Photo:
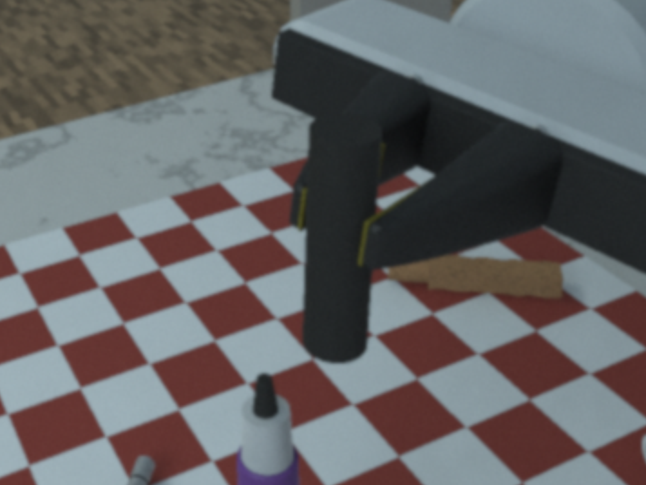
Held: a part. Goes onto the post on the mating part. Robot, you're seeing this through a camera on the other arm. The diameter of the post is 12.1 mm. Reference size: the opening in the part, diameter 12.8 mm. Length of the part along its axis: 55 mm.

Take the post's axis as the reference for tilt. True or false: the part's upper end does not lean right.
false
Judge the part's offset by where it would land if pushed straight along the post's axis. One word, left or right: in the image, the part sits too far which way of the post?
right
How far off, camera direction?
8.4 mm too far from the camera.
